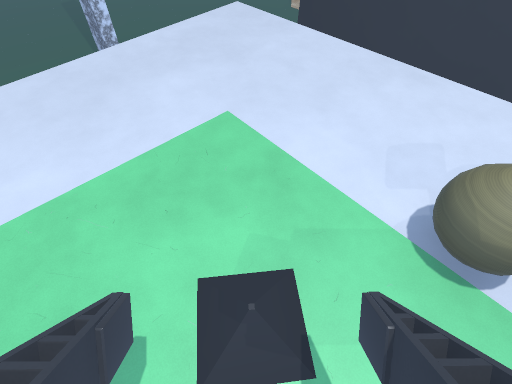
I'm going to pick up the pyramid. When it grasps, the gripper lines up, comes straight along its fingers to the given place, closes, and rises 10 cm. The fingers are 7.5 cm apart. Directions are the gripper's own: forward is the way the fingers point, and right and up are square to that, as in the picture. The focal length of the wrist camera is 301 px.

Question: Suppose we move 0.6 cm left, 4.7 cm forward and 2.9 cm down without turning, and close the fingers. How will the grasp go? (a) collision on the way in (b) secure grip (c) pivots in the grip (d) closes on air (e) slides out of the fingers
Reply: e

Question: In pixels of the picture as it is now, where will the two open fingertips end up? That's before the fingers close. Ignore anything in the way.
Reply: [159, 315] and [309, 314]

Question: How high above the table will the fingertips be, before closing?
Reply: 1.1 cm
